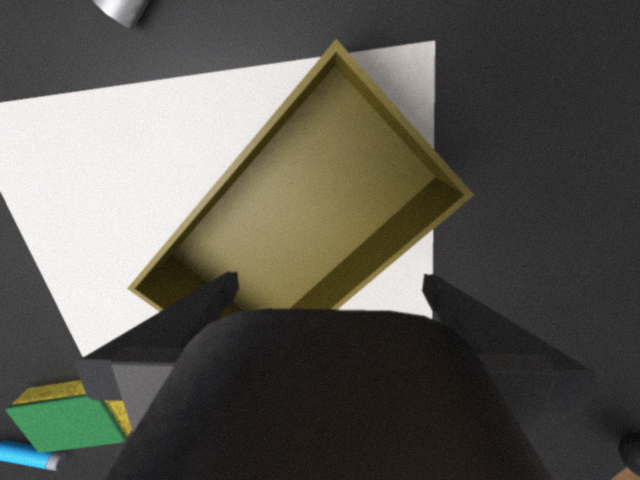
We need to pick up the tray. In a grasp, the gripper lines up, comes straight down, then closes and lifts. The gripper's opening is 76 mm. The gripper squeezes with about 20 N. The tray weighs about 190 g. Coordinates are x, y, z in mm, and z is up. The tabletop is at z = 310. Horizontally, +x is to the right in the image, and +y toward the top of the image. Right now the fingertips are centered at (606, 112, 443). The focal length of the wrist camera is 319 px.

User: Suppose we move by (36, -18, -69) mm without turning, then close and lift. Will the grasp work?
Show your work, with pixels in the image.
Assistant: Open fingertips: (326, 252) and (446, 254)
Their height above the table: 64 mm
Way in: clear.
Between the pads: nothing. They close 4 mm short of it.
Answer: No.
